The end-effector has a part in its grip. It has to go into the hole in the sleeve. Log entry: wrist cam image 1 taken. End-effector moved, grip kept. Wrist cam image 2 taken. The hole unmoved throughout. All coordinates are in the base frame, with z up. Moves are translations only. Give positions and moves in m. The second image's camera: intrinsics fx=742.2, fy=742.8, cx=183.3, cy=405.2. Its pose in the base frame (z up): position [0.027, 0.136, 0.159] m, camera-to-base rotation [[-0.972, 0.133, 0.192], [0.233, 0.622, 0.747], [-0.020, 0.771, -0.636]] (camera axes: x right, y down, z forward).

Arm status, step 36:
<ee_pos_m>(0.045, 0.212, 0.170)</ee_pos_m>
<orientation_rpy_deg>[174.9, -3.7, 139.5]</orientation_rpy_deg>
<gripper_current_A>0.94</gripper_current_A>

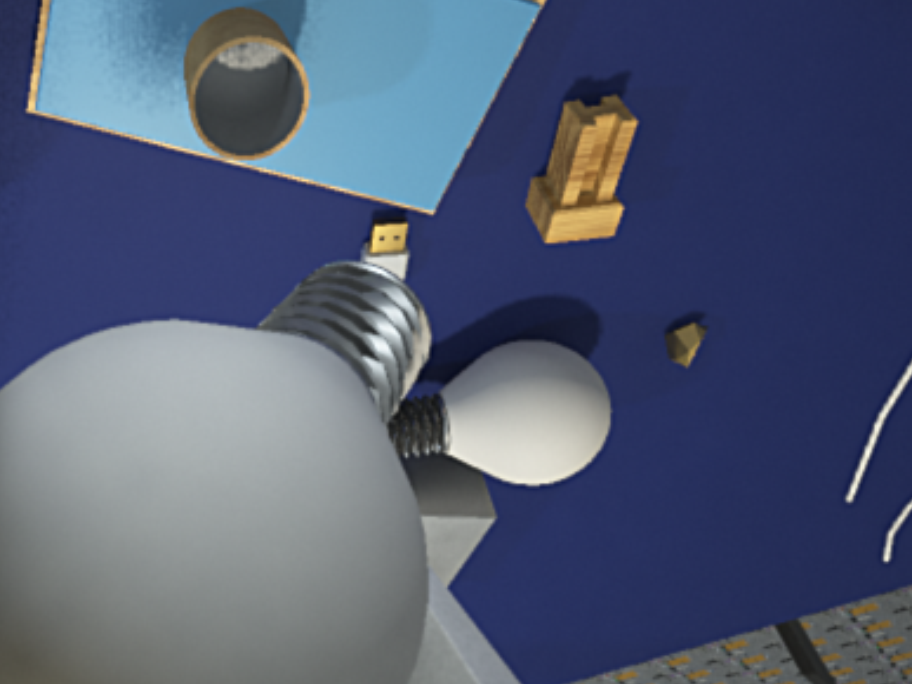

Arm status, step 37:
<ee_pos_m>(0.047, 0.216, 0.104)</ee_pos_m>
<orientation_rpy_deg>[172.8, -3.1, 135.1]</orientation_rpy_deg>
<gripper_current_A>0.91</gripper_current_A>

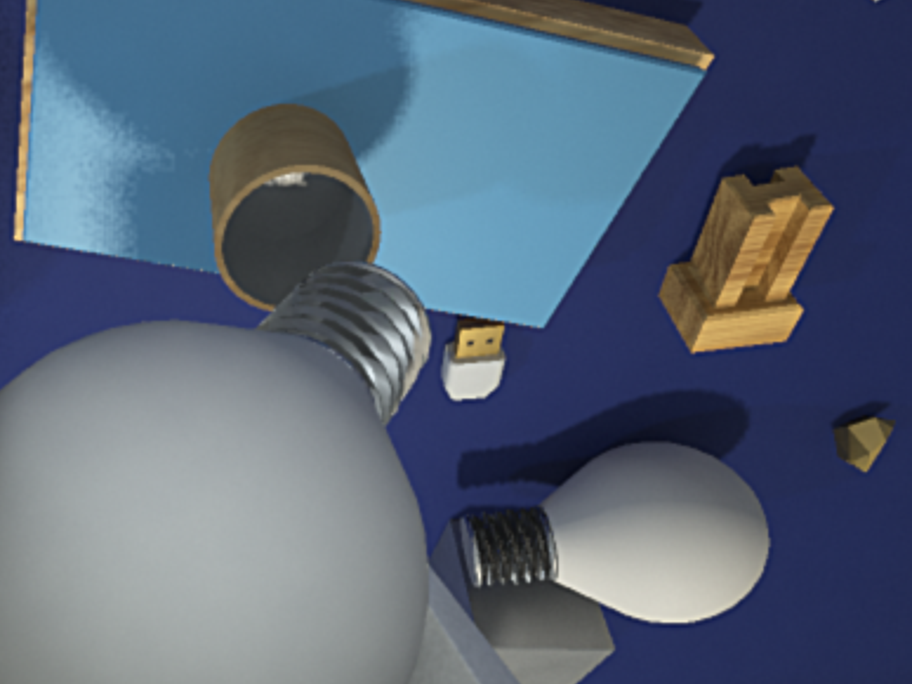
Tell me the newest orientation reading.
[172.8, -3.1, 135.1]
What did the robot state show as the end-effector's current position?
(0.047, 0.216, 0.104)
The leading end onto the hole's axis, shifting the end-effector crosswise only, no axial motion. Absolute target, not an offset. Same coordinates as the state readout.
(0.055, 0.206, 0.103)
